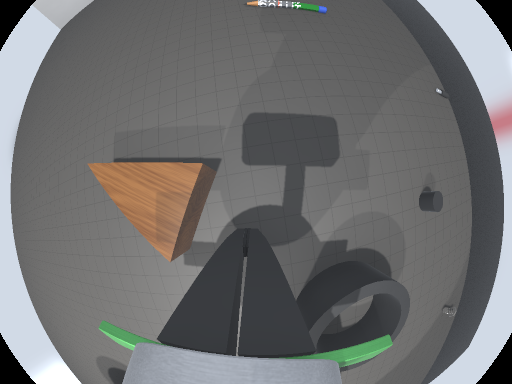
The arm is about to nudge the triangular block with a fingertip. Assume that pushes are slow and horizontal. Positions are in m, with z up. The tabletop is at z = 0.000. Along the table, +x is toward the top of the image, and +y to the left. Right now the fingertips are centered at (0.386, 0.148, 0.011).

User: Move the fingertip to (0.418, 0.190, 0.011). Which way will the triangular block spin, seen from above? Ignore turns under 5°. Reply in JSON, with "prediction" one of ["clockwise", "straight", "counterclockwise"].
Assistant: {"prediction": "counterclockwise"}

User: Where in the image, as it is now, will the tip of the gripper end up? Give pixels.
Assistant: (194, 190)
